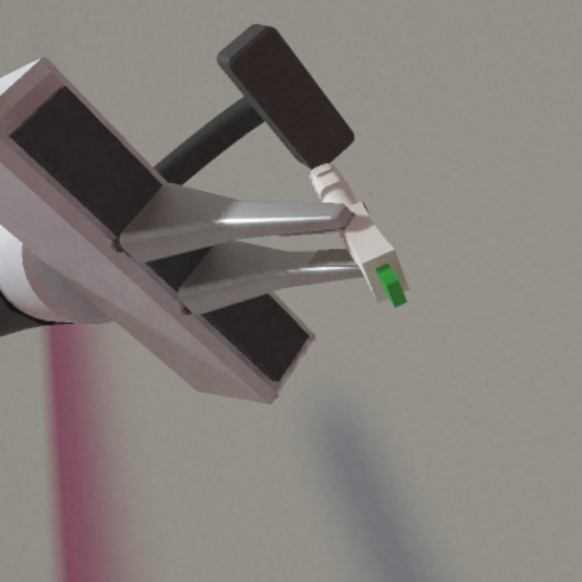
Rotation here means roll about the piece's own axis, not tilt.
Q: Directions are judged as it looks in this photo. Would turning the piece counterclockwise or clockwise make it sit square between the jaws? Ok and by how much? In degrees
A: Counterclockwise, 16 deg
